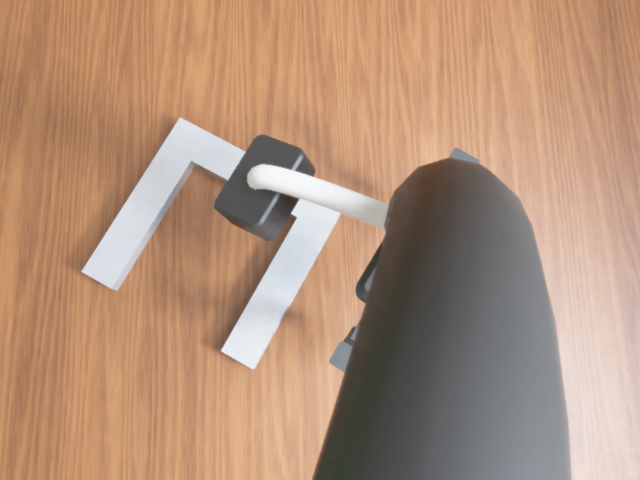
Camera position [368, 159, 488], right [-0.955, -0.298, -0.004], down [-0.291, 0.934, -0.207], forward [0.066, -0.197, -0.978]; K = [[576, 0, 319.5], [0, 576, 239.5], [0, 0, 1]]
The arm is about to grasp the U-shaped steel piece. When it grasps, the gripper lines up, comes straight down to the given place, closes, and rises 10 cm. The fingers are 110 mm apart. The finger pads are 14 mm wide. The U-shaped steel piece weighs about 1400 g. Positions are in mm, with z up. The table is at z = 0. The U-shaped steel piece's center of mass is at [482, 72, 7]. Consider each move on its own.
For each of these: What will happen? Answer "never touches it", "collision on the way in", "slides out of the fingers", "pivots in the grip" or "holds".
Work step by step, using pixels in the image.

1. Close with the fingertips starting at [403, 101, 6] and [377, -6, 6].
Open fingertips: [302, 282] and [368, 175]
Their height above the table: 6 mm
Way in: a finger hits the U-shaped steel piece at [301, 280].
Answer: collision on the way in

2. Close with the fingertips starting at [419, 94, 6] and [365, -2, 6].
Open fingertips: [287, 269] and [379, 183]
Their height above the table: 6 mm
Way in: a finger hits the U-shaped steel piece at [291, 275].
Answer: collision on the way in
